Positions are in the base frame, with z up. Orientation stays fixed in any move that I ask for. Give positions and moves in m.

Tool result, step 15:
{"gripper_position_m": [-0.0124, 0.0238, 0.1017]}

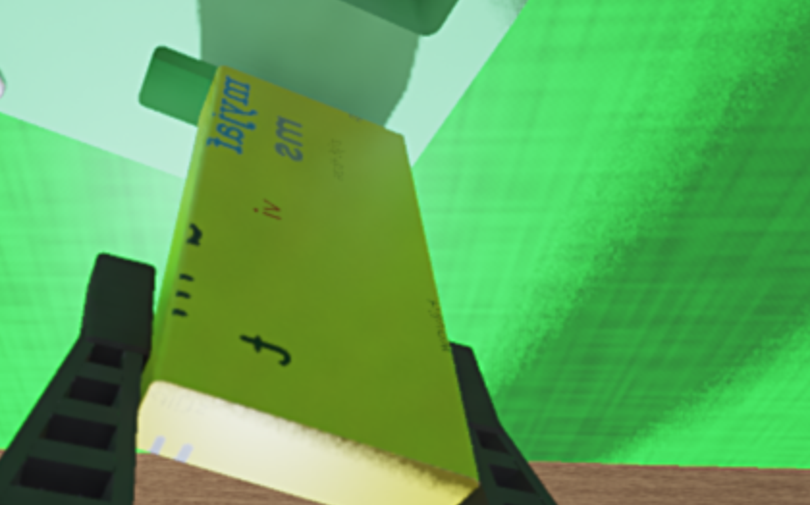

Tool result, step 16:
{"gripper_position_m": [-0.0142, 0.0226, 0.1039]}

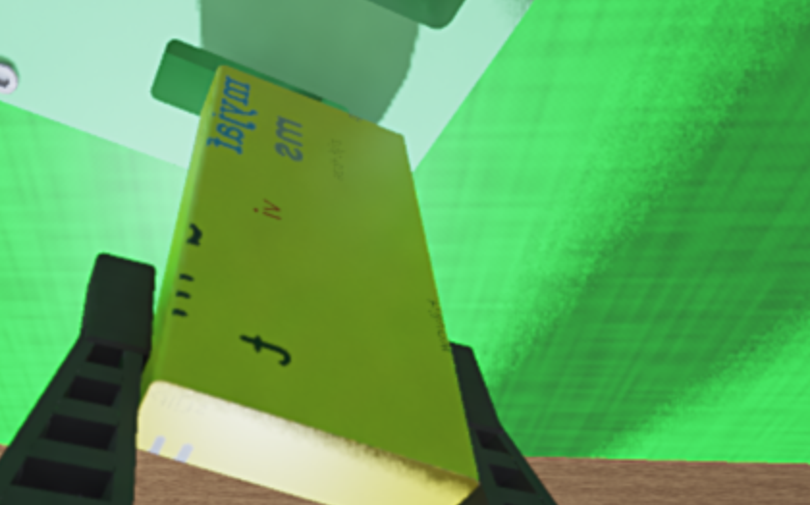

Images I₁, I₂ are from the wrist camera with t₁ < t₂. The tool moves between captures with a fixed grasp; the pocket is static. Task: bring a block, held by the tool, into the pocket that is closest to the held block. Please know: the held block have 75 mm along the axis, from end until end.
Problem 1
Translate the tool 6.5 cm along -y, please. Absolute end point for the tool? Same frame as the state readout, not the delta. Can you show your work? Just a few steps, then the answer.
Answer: Now at [-0.0142, 0.0226, 0.1039]
Move by [0.0000, -0.0650, 0.0000]
x: -0.0142 + 0.0000 = -0.0142
y: 0.0226 - 0.0650 = -0.0424
z: 0.1039 + 0.0000 = 0.1039
Final answer: [-0.0142, -0.0424, 0.1039]
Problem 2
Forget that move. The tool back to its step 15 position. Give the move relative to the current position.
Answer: [0.0018, 0.0012, -0.0022]
